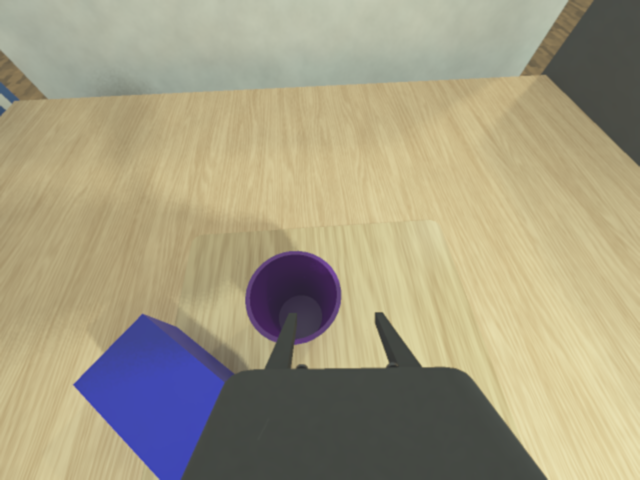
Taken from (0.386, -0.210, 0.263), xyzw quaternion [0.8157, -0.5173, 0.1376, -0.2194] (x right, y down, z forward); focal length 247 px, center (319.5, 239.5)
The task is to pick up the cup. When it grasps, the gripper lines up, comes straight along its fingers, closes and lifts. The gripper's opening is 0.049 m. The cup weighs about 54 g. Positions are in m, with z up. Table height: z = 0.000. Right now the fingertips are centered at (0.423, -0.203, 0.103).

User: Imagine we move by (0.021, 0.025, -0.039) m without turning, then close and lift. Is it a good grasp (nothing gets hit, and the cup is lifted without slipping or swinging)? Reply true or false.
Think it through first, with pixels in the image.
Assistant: Open fingertips: (286, 291) and (345, 291)
Their height above the table: 0.064 m
Way in: clear.
The fingers overlap it by 0.025 m from their tips.
Width at the pads: 0.011 m
Once gripped, the pads press on it about 10° from head-on.
Weight: about 54 g
Center of mass: (297, 307)
The pads can hold that.
Answer: true

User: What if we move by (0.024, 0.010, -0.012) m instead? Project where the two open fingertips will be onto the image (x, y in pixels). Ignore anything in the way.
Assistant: (302, 285) and (369, 284)

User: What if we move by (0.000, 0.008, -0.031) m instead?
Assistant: (291, 321) and (356, 320)

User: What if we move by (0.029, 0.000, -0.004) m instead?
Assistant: (317, 280) and (386, 279)

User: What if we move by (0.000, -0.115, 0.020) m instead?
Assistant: (513, 416) and (618, 414)

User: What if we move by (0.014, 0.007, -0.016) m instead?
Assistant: (299, 300) and (367, 299)

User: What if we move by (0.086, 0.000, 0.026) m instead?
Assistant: (351, 195) and (421, 194)

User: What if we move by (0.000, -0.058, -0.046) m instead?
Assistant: (371, 365) and (437, 364)

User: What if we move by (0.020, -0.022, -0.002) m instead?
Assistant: (341, 304) and (416, 303)
